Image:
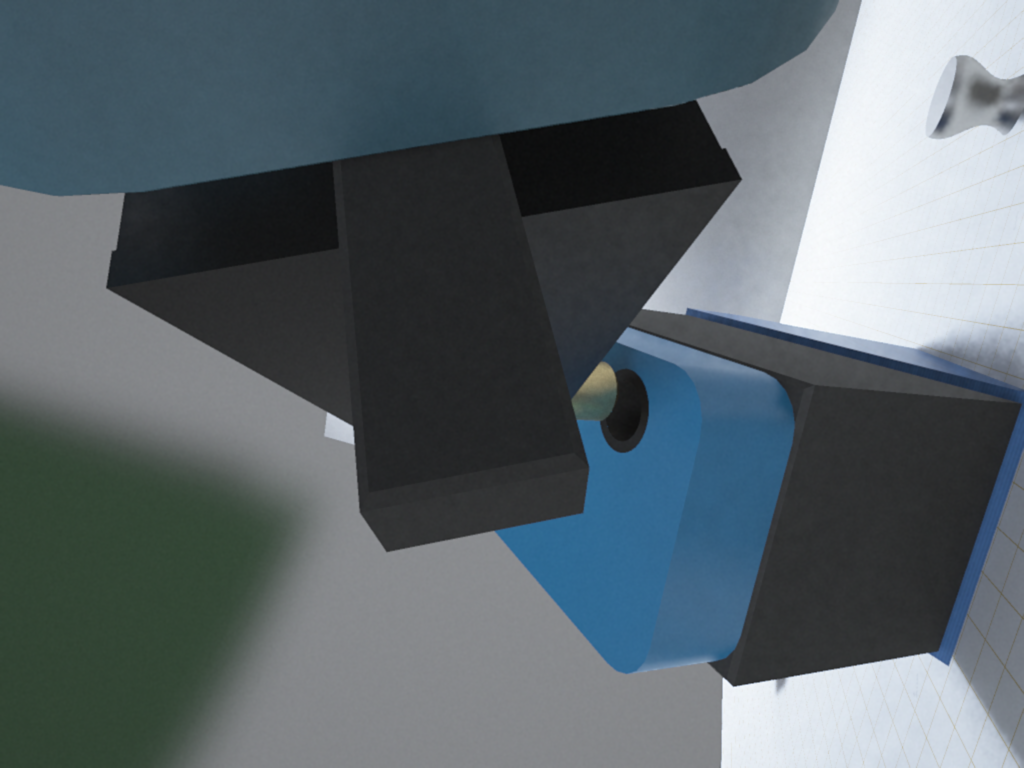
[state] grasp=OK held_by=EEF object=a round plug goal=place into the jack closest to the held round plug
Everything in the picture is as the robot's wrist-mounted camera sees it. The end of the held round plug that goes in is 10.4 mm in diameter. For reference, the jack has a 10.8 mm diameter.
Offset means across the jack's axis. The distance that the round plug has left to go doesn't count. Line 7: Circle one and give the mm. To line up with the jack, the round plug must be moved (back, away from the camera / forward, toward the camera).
Forward, toward the camera, 1.2 mm
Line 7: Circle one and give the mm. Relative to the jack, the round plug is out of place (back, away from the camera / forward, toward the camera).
Back, away from the camera, 1.2 mm
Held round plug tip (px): [606, 391]
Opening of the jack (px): [622, 410]
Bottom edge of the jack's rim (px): [621, 441]
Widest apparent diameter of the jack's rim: 61 px
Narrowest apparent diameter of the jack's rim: 36 px
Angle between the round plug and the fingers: 64°
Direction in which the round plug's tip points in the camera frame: [0.90, 0.06, 0.44]
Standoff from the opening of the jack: 2.8 mm
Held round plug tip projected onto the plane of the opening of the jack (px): [619, 392]
